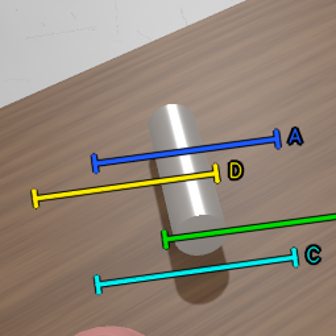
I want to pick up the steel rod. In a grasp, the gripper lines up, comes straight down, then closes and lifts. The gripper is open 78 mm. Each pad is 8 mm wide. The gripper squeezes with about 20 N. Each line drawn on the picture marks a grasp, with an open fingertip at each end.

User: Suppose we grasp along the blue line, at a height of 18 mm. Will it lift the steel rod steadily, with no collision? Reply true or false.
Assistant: false
